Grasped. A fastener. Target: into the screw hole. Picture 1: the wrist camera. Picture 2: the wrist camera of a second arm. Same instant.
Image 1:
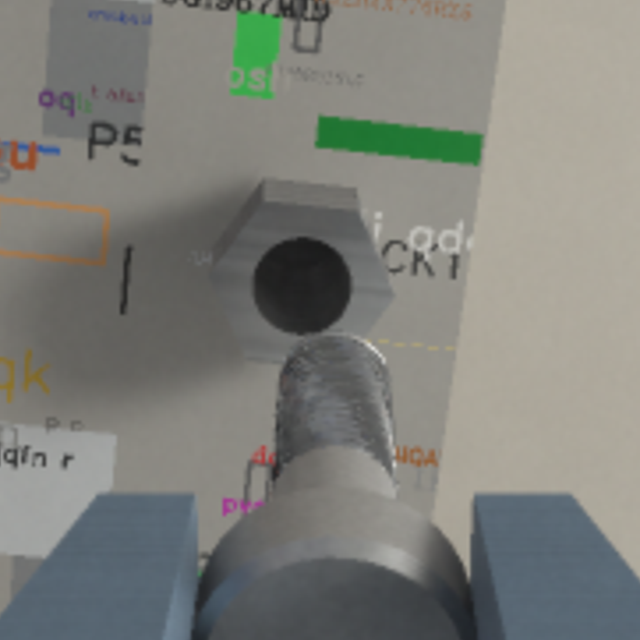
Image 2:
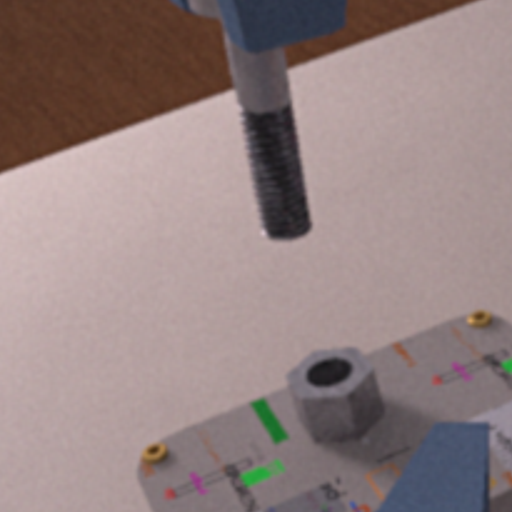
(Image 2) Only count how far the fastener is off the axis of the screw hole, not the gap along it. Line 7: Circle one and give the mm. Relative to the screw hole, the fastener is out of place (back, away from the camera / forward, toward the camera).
Back, away from the camera, 2.3 mm
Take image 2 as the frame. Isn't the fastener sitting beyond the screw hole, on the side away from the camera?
Yes
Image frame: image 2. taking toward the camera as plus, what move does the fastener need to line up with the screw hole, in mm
+2.3 mm
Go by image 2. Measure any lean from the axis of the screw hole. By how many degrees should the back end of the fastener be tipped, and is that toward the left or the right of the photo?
6°, toward the left.
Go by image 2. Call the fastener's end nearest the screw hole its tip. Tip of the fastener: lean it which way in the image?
Right
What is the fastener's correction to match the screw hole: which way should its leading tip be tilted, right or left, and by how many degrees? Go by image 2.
Right, 6 degrees
